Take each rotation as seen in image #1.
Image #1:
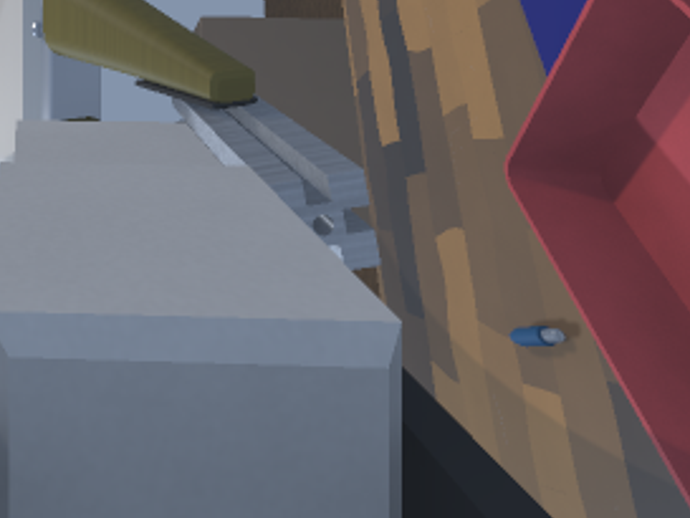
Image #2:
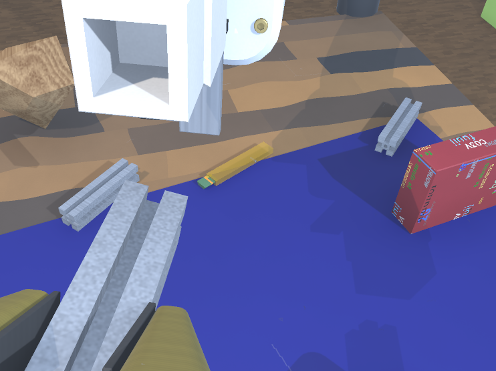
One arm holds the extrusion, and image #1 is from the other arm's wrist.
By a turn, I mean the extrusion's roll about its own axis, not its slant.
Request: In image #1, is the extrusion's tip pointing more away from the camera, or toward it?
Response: toward

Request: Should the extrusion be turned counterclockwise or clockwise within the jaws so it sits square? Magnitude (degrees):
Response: clockwise, 10°
